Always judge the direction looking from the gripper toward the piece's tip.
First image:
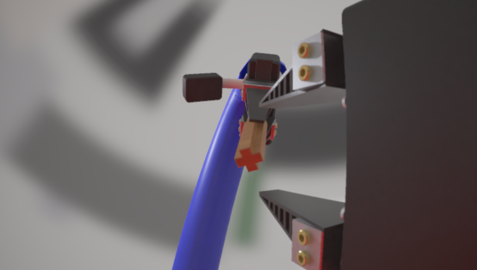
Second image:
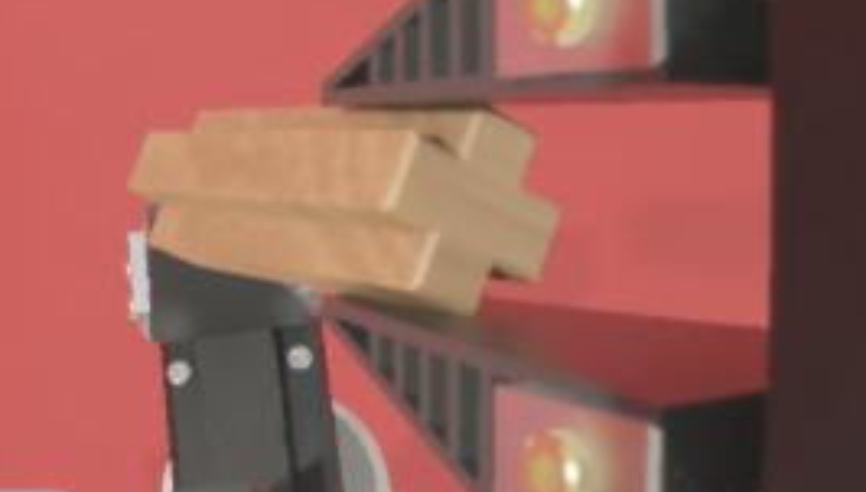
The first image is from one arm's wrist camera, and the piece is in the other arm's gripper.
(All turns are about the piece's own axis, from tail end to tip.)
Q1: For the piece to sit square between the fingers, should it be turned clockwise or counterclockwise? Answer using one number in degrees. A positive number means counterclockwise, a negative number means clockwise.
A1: 23.8
